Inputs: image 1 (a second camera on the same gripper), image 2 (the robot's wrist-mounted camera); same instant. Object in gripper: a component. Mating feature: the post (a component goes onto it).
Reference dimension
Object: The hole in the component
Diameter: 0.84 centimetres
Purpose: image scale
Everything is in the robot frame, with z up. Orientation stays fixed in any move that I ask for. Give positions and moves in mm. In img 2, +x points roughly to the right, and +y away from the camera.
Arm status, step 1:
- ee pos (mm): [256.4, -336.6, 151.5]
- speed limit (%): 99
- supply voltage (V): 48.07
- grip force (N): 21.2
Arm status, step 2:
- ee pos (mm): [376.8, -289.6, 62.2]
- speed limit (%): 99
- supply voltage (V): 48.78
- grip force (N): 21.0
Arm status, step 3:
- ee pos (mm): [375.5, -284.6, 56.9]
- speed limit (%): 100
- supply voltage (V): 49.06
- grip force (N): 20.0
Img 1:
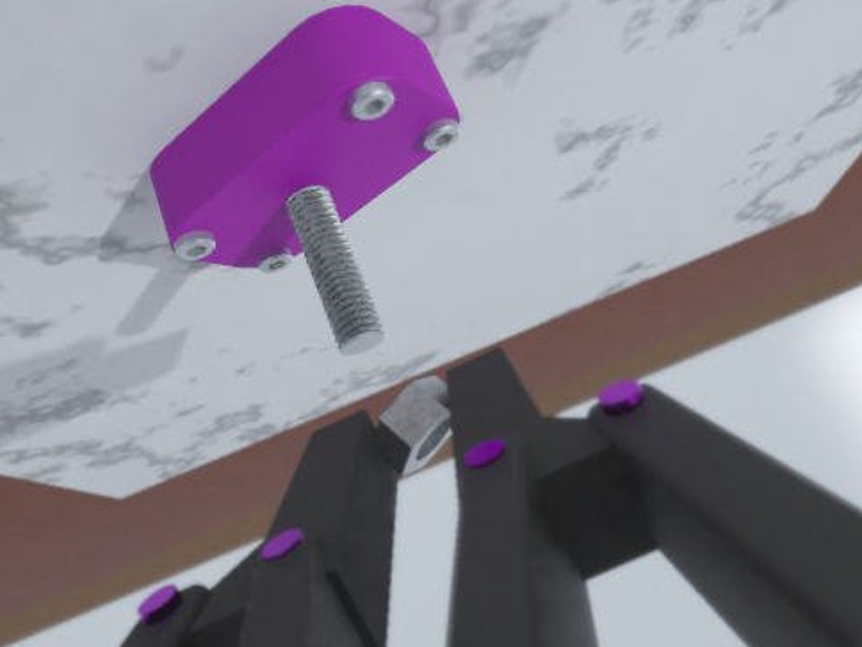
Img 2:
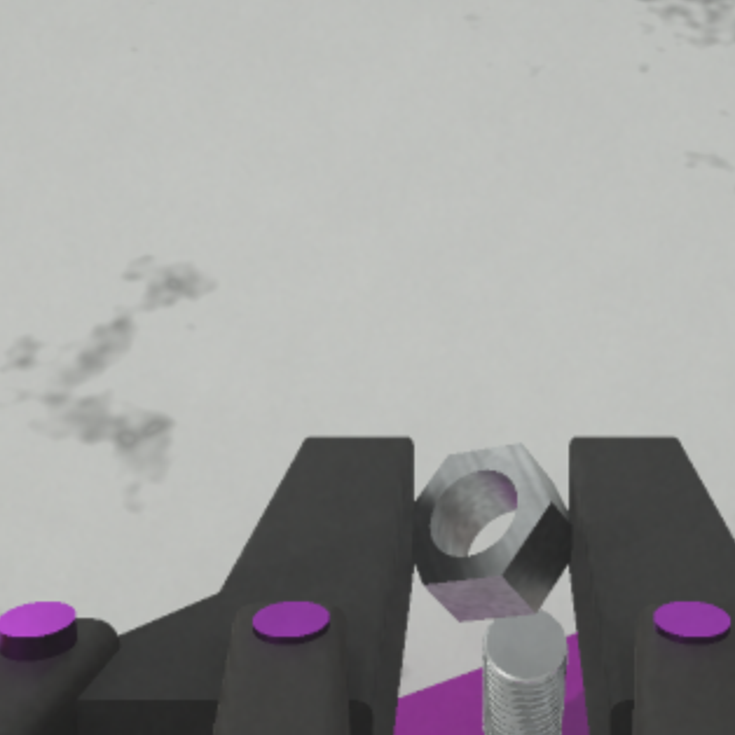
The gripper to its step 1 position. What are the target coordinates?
[256.4, -336.6, 151.5]
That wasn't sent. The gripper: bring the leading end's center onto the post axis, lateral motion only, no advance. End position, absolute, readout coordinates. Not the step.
[377.1, -286.6, 56.9]
